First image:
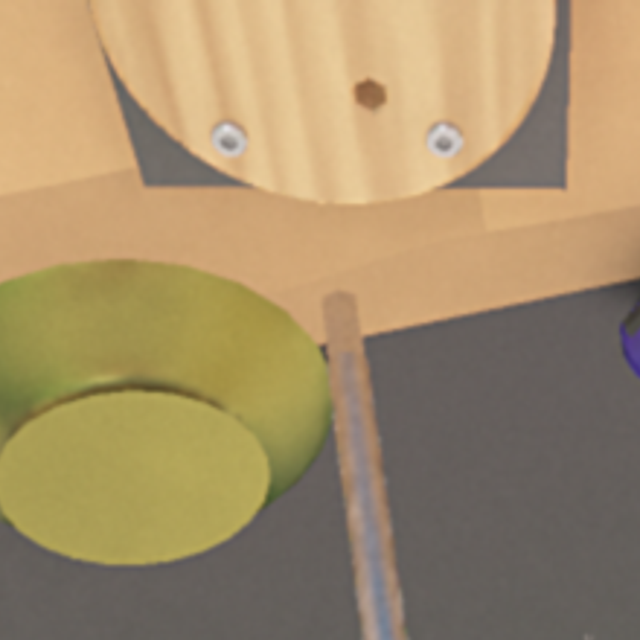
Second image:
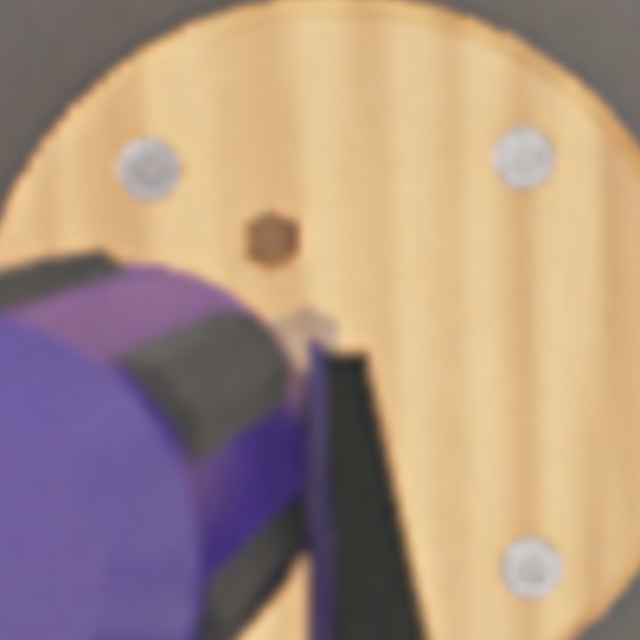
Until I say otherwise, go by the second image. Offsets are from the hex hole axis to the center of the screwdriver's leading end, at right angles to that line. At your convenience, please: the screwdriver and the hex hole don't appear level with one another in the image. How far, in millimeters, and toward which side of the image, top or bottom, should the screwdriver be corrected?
Toward the top, 1 mm

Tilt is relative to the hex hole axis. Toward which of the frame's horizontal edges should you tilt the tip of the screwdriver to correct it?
Toward the top edge

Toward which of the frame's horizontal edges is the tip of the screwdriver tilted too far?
Toward the bottom edge

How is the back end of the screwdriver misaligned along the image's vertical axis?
Tilted up

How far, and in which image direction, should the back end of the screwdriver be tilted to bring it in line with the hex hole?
11° to the right

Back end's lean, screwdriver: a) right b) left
b
